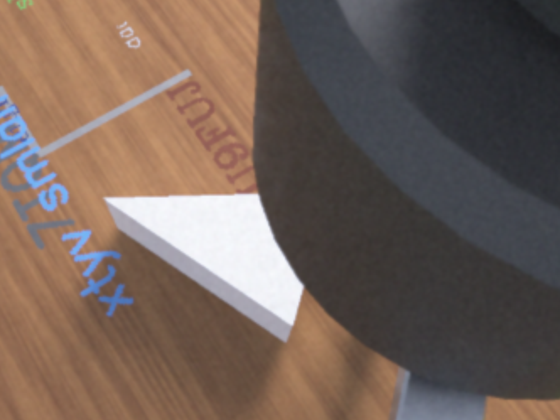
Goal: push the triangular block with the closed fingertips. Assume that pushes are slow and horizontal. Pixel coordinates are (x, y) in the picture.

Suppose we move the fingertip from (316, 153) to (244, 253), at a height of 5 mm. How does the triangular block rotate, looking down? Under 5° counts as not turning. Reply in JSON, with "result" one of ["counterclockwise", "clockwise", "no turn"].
{"result": "clockwise"}
